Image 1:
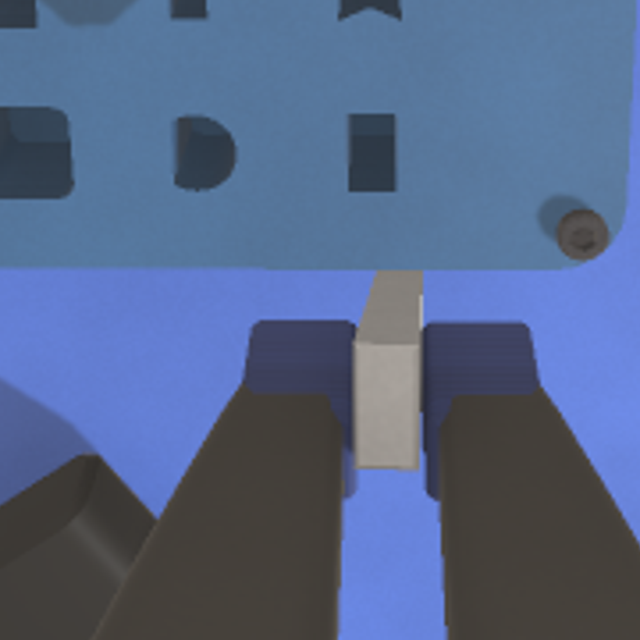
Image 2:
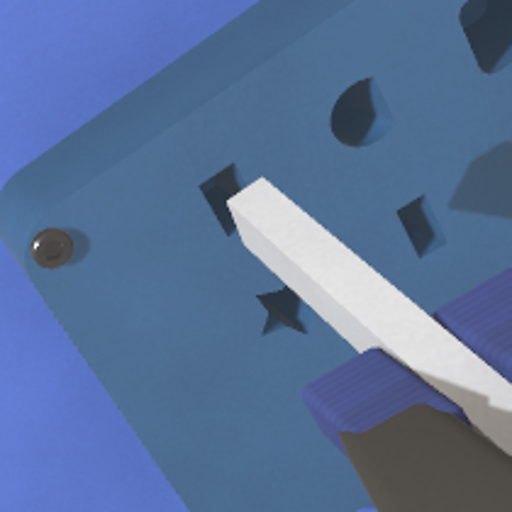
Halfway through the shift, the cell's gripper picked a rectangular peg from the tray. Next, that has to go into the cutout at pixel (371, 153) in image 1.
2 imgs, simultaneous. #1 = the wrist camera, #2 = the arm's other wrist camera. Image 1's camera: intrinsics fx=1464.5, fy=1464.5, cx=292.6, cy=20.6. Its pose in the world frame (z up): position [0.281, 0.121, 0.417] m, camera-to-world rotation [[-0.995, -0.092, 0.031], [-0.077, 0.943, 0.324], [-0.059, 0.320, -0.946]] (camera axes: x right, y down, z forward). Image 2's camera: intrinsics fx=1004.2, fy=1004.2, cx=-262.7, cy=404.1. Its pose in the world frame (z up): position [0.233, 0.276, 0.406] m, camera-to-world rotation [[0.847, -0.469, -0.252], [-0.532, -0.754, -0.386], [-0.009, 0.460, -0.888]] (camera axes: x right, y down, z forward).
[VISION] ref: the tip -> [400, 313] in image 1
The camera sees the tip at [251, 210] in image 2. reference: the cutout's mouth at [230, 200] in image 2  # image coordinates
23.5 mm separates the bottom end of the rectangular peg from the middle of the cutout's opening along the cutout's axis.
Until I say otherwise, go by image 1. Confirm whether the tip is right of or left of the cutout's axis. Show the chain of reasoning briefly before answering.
Tip at [400, 313], cutout at [371, 153]
Gap along the axis ≈ 23.5 mm
Pushed straight in, it lands at [398, 220]
Its miss has a component of 26.9 px right
Scale that way ≈ 7.88 px/mm
Offset = 26.9 / 7.88 = 3.4 mm
Final answer: right
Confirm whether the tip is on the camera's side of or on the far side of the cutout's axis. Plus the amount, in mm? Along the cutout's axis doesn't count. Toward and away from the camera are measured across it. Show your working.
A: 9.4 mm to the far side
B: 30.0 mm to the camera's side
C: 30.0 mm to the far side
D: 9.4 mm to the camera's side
Image 1: tip at [400, 313], cutout at [371, 153]
Image 2: tip at [251, 210], cutout at [230, 200]
Let g be the gap along the axis, d the offset away from image 1's camera, and s the offset to the right in image 1
s ≈ 3.4 mm
In image 1 it looks 18.0 mm out along the axis: 0.4 g + 0.91 d - 0.02 s = 18.0
In image 2 it looks 2.9 mm out along the axis: 0.49 g - 0.81 d - 0.33 s = 2.9
Solving: g = 23.8 mm, d = 9.4 mm
Final answer: A
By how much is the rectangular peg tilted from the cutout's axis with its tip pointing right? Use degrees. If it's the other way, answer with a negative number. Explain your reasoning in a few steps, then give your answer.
Tip at [400, 313]
30 mm back along its center line: [392, 362]
If it were straight, that would be at [403, 477]
The difference has a component of 10.6 px left
At about 10.78 px/mm, that's 10.6 / 10.78 = 1.0 mm
Its rear end leans asin(1.0 / 30) = 2° that way, so its tip points right
Final answer: +2
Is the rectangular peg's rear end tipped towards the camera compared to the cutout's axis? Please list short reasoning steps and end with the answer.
If it were straight, the rectangular peg would be seen about 30° from end-on
It's seen about 9° from end-on
Its rear end leans 30 - 9 = 21° towards the camera, so its tip points away from the camera
Final answer: yes
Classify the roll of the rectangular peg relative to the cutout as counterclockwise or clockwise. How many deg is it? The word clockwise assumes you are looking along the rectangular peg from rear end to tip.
0°
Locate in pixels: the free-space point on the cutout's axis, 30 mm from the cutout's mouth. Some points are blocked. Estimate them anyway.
[369, 267]
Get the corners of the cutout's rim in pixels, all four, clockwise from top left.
[346, 113], [395, 113], [395, 191], [347, 191]
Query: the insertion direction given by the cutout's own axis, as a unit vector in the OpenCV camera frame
[0.06, -0.32, 0.95]
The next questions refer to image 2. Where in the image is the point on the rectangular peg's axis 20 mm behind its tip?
[349, 296]
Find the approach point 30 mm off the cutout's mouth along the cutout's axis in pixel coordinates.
[326, 263]
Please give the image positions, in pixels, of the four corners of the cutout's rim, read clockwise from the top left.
[198, 185], [234, 162], [263, 214], [228, 237]
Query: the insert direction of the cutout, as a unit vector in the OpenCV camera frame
[0.01, -0.46, 0.89]
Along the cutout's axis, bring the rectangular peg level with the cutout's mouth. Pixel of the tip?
[185, 167]
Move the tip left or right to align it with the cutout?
right
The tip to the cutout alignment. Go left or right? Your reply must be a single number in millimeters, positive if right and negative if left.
+8.4
